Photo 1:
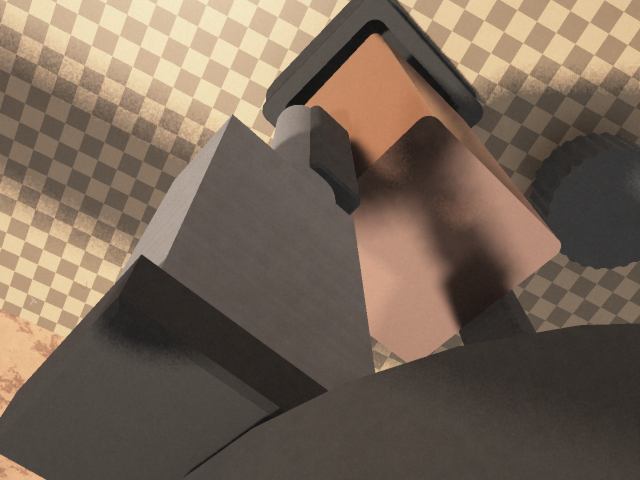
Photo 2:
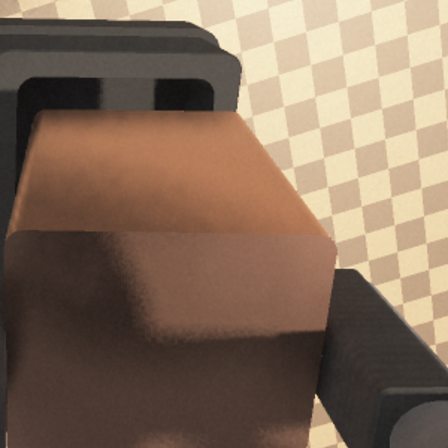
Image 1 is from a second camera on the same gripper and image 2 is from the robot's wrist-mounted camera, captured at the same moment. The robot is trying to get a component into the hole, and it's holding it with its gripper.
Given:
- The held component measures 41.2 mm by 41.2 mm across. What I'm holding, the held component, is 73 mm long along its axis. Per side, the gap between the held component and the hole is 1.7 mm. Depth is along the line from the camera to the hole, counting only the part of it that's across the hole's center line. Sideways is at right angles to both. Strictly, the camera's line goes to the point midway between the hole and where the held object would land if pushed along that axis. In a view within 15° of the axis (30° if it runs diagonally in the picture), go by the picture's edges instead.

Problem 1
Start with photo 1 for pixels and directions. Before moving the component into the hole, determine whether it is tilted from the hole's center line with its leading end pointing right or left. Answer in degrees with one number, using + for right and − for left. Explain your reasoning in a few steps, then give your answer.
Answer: Leading end at (374, 129)
50 mm back along its center line: (400, 202)
If it were straight, that would be at (380, 180)
The difference has a component of 21.3 px right
At about 4.39 px/mm, that's 21.3 / 4.39 = 4.9 mm
Its back end leans asin(4.9 / 50) = 6° that way, so its leading end points left
Answer: -6

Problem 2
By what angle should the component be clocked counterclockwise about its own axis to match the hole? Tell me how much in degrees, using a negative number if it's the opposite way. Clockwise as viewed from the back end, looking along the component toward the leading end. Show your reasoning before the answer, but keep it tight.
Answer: Across its leading end, its midline runs from (327, 176) to (424, 79)
Matched to the hole, that would run from (325, 175) to (426, 81)
So it's rolled about 2° counterclockwise
Answer: -2

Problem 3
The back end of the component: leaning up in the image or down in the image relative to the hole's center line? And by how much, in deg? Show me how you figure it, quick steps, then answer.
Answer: Leading end at (374, 129)
50 mm back along its center line: (400, 202)
If it were straight, that would be at (380, 180)
The difference has a component of 21.5 px down in the image
At about 4.15 px/mm, that's 21.5 / 4.15 = 5.2 mm
Its back end leans asin(5.2 / 50) = 6° that way, so its leading end points up in the image
Answer: Down, 6 degrees
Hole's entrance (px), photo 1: (371, 111)
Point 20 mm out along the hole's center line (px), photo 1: (373, 125)
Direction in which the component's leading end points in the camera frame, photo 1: [-0.05, -0.49, 0.87]
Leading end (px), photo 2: (133, 211)
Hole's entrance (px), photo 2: (111, 176)
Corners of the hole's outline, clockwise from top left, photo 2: (17, 76), (216, 78), (195, 265), (13, 267)
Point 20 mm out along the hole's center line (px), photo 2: (127, 202)
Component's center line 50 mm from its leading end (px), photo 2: (148, 309)
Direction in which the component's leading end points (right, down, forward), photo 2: [0.05, -0.43, 0.90]
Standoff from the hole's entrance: 26.1 mm
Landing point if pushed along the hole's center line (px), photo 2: (111, 176)
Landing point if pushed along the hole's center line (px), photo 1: (371, 112)

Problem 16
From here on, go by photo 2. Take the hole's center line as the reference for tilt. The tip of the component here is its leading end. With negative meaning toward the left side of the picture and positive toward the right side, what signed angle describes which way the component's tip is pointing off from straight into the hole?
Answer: +7°
